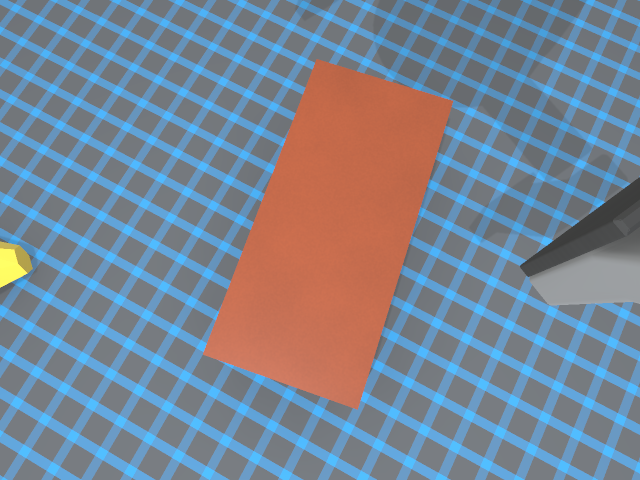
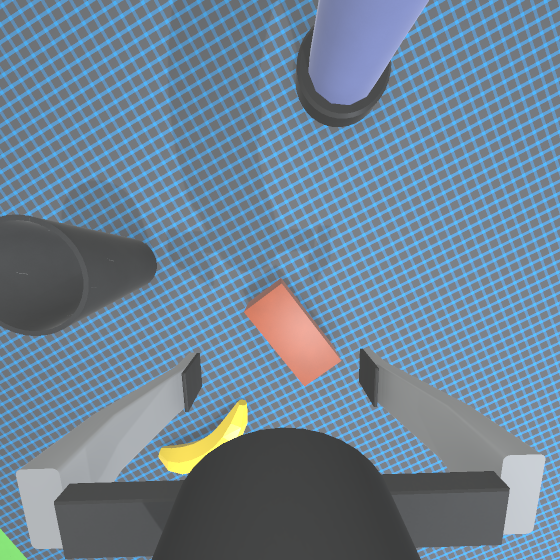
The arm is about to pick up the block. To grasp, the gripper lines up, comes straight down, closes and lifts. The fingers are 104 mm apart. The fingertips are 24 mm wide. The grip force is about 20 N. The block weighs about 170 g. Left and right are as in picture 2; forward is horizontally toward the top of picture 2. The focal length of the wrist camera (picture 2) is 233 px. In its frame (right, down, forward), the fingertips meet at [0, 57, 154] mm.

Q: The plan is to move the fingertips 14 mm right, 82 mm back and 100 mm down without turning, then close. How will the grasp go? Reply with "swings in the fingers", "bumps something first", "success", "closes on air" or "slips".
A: closes on air

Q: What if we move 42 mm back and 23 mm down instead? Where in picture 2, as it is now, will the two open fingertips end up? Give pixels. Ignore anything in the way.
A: [213, 403] and [346, 399]

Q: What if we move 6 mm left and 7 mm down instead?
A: [196, 363] and [346, 359]

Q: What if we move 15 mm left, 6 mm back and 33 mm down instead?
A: [195, 354] and [325, 350]

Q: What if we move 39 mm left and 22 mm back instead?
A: [144, 400] and [299, 396]

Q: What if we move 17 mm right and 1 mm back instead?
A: [227, 369] and [385, 365]

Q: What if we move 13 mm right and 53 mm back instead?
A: [224, 440] and [373, 436]

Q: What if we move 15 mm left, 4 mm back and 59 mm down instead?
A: [205, 339] and [319, 336]

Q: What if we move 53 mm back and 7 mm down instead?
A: [208, 432] and [351, 428]
